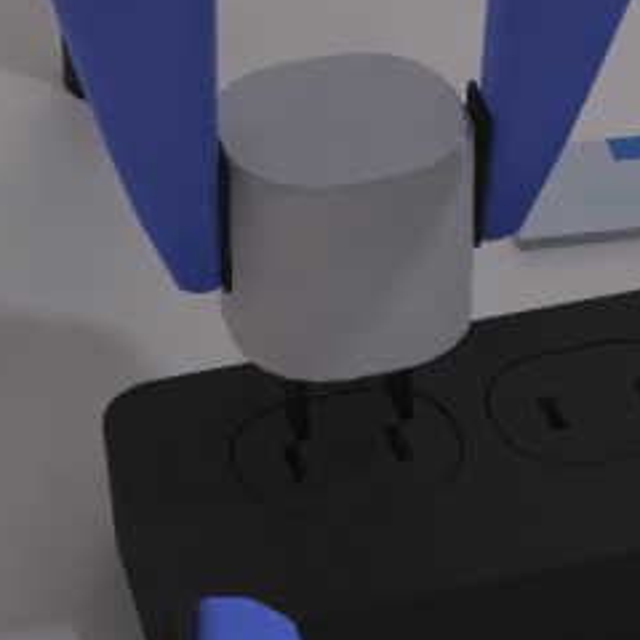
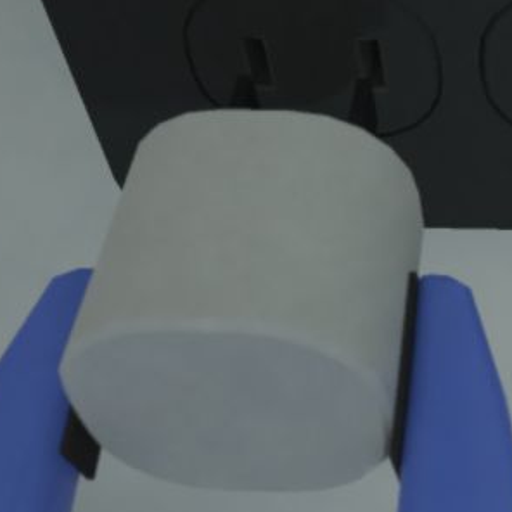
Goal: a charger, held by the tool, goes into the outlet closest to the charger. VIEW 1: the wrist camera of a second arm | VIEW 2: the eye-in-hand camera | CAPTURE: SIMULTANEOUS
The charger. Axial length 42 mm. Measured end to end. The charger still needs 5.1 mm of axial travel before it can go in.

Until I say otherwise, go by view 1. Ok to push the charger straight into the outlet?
Yes. It's lined up and straight, so slide it straight in.
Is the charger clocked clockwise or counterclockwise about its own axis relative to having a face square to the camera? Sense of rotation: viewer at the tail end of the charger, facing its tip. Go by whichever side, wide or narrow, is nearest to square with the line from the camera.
Counterclockwise
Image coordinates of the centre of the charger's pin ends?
(348, 416)
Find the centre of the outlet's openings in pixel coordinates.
(347, 449)
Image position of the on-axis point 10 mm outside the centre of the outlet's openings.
(345, 384)
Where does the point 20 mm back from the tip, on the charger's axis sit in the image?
(344, 280)
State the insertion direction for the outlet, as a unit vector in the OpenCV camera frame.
[0.03, 0.74, 0.68]
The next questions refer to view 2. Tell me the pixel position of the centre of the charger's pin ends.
(309, 96)
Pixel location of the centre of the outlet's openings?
(314, 65)
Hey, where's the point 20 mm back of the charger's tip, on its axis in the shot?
(275, 234)
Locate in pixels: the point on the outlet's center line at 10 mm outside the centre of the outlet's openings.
(299, 127)
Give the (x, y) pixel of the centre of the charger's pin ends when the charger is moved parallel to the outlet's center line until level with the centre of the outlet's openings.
(317, 65)
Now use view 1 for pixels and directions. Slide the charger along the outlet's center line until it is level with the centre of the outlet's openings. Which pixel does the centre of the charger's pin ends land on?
(349, 449)
